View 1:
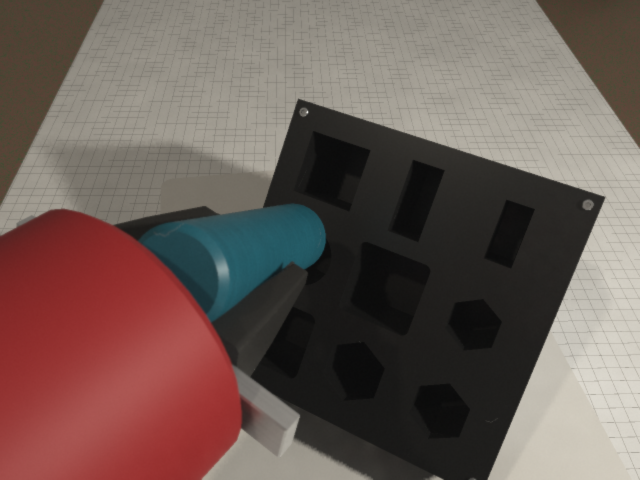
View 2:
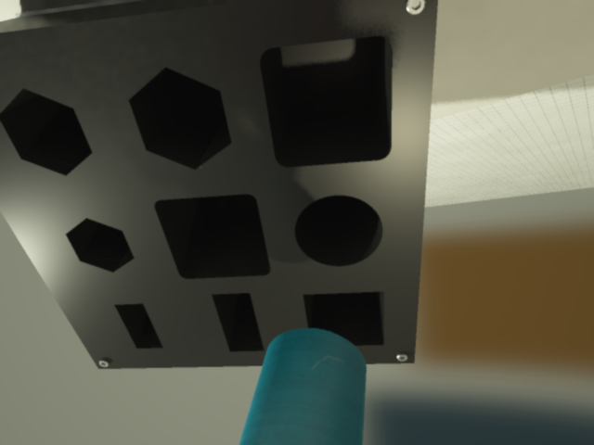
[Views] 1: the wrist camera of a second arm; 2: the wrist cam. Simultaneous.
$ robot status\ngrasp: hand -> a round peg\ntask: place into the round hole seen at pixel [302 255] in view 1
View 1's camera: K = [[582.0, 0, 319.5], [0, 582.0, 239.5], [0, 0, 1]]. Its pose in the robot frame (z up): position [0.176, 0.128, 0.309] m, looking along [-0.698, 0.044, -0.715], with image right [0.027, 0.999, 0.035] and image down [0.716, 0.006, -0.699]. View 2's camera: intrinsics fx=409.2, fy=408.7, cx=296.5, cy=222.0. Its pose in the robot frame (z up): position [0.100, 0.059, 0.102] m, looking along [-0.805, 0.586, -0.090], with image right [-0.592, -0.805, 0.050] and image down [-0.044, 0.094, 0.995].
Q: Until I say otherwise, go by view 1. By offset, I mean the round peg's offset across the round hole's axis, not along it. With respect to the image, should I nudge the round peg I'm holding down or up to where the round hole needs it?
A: down
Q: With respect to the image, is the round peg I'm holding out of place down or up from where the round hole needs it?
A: up
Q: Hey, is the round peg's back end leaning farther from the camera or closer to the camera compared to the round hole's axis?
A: Closer
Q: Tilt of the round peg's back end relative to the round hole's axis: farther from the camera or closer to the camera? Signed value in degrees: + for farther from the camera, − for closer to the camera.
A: -5
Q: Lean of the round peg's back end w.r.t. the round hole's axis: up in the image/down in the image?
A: Down
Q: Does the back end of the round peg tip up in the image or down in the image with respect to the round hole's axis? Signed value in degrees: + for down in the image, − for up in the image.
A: 4
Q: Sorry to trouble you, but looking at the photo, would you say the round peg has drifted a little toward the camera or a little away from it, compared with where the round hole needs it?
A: toward
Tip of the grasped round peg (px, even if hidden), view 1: [294, 236]
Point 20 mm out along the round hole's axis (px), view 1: [287, 257]
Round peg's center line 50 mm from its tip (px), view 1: [253, 251]
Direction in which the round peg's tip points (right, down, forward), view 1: [0.24, -0.11, 0.96]
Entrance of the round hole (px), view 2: [338, 232]
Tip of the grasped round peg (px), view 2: [316, 357]
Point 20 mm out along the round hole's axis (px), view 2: [339, 270]
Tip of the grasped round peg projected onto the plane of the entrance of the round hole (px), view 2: [319, 265]
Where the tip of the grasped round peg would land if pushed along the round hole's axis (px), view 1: [325, 233]
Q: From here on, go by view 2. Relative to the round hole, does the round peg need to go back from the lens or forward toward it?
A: Forward toward the lens, 15.0 mm.
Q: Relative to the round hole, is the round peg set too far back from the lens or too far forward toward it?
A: Too far back from the lens, 15.0 mm.
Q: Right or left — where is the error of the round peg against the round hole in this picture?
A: Left
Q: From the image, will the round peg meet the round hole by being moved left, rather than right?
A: No
